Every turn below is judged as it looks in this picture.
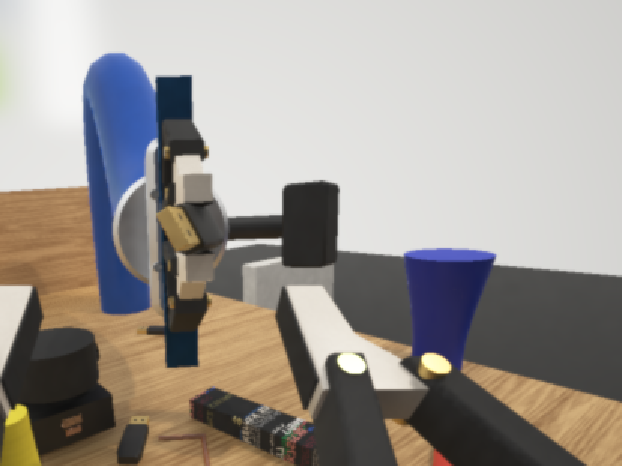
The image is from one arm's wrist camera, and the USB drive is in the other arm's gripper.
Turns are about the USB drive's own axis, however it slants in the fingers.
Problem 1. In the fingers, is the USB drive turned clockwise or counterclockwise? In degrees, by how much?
counterclockwise, 29°

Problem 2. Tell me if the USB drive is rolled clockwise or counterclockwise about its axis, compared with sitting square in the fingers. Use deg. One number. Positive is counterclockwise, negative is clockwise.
29
